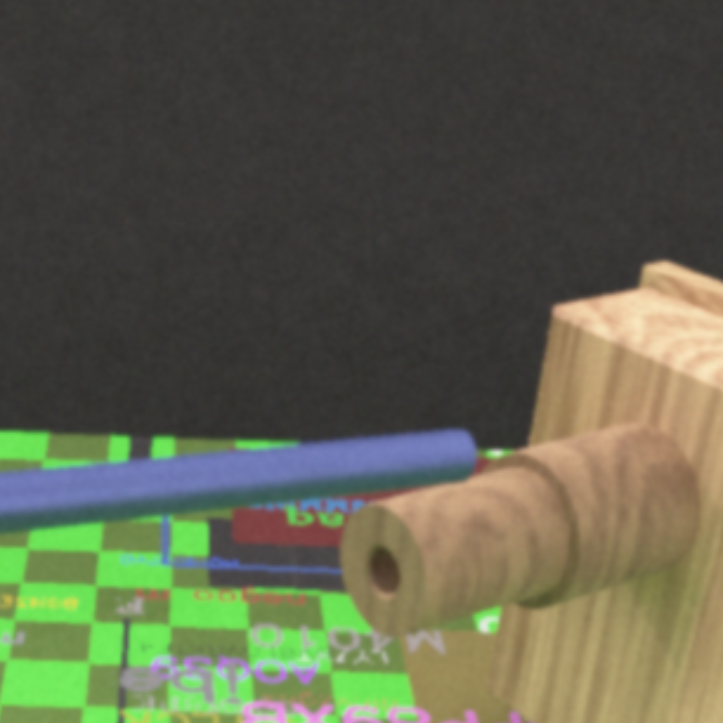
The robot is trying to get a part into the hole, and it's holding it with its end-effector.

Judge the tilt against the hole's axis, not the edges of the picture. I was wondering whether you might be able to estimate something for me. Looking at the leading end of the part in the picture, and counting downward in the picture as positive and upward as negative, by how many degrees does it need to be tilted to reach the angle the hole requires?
-6°

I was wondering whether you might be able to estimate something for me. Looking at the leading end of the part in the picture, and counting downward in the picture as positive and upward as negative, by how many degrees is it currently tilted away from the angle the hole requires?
+6°

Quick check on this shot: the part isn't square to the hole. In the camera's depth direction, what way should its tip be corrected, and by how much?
Away from the camera, 2°

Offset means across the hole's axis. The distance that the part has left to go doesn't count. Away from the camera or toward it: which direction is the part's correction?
Away from the camera.

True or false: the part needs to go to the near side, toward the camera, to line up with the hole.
False

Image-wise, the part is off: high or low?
High

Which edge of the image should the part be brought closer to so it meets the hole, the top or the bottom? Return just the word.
bottom

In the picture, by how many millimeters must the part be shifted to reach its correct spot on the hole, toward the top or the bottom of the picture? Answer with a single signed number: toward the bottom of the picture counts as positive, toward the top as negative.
+11.4 mm
